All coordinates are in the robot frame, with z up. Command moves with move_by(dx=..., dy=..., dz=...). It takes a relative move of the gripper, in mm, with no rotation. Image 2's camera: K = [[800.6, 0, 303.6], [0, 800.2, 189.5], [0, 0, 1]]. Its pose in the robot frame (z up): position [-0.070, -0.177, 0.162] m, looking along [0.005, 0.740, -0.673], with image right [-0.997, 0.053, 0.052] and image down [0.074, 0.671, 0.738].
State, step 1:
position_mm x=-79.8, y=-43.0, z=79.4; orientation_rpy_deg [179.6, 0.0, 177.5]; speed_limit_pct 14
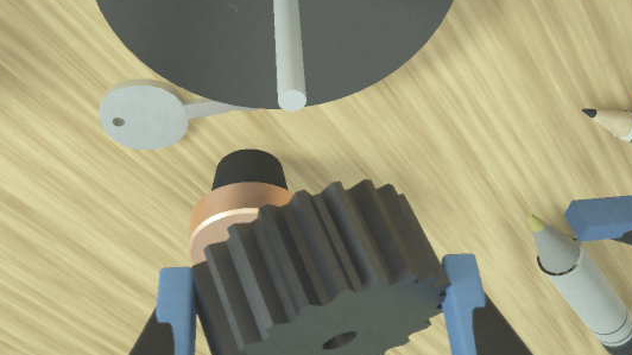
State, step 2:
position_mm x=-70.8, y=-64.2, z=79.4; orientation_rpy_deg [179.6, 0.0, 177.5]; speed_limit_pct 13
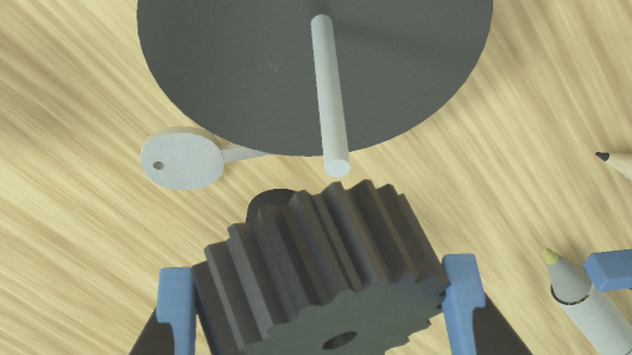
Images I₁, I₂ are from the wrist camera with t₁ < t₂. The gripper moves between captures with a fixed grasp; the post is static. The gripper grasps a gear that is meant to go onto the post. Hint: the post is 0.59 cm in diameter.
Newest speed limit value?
13%
